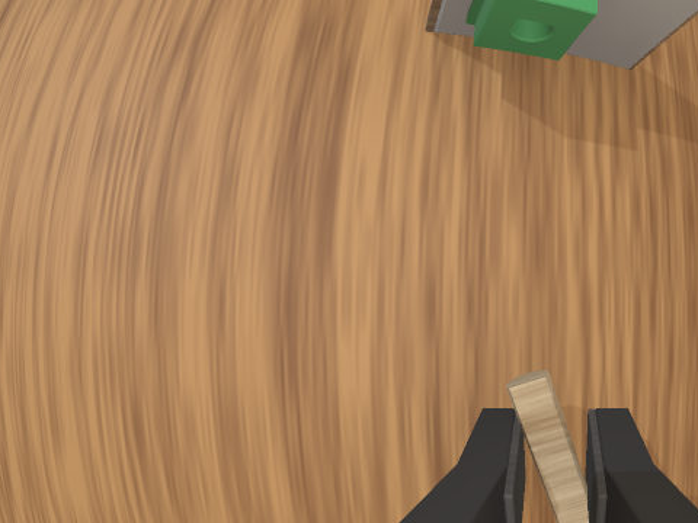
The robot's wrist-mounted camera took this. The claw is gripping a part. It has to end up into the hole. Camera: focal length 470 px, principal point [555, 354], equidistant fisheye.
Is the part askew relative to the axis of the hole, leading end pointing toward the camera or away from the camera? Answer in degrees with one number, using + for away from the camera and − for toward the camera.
-10
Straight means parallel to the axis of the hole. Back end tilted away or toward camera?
away
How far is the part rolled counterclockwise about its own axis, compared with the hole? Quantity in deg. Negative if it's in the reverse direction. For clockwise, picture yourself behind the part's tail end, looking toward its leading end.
22
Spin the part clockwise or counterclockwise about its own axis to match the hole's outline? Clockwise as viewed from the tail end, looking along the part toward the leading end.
clockwise
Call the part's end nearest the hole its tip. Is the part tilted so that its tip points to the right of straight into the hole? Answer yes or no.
no
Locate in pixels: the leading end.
[527, 379]
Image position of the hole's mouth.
[532, 29]
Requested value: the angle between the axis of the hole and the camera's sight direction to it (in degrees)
53
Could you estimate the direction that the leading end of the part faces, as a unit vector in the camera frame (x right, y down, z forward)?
[-0.30, -0.93, -0.23]
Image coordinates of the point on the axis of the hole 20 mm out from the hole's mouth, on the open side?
[530, 101]
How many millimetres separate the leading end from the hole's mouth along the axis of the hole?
78.4 mm
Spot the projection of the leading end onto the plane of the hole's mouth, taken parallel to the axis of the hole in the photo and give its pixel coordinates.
[531, 31]
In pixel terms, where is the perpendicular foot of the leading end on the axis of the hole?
[528, 379]
